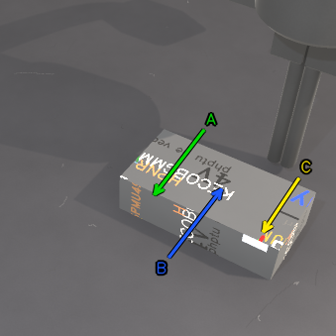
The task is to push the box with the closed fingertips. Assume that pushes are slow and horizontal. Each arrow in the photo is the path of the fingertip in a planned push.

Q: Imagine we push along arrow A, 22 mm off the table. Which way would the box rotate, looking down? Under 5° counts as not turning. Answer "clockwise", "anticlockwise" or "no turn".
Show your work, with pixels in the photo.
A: The push goes from (203, 130) to (154, 193).
In the photo, it goes mostly down.
The center of mass is at (214, 200). Projected to the push's height, it's at (215, 191).
The push's line passes left of the center of mass.
Pushing down, left of the center of mass, turns it counterclockwise.
Answer: anticlockwise
